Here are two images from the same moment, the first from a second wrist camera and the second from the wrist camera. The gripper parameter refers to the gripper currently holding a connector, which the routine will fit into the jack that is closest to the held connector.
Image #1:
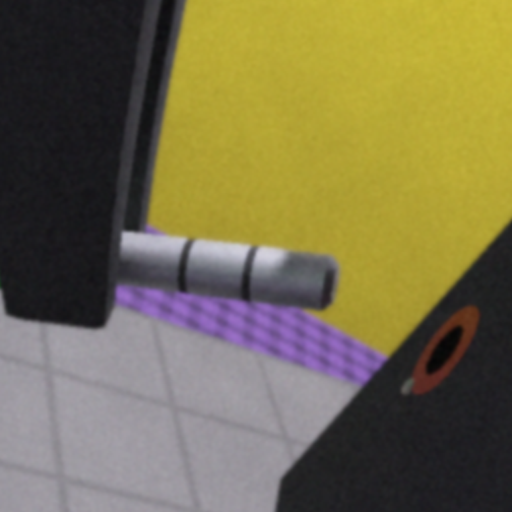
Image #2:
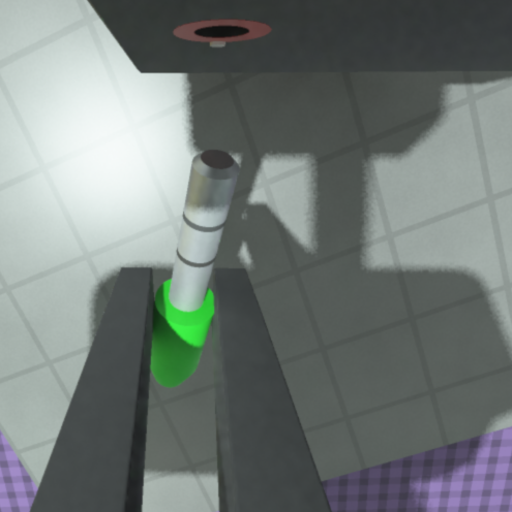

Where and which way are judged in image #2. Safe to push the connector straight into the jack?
No. Swing the connector's tail end 9 deg right and 30 deg towards the camera, pivoting on its leading end. Then push it straight in.
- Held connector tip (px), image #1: [335, 284]
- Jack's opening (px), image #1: [444, 350]
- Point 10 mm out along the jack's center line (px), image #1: [370, 305]
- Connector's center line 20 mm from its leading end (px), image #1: [165, 263]
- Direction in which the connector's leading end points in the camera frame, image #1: [0.93, 0.18, -0.33]
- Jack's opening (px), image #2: [221, 31]
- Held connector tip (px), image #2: [217, 159]
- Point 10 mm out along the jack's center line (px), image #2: [218, 121]
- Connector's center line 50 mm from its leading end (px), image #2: [173, 356]
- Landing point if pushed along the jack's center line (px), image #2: [221, 31]
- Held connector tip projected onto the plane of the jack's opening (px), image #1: [444, 350]
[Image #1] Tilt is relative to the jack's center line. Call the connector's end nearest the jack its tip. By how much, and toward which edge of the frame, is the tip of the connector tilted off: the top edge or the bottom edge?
24° toward the top edge
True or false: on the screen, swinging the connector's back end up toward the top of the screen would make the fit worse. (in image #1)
False
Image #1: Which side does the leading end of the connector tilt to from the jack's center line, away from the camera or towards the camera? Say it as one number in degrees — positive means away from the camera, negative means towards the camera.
-20
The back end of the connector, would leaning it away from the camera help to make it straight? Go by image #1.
No
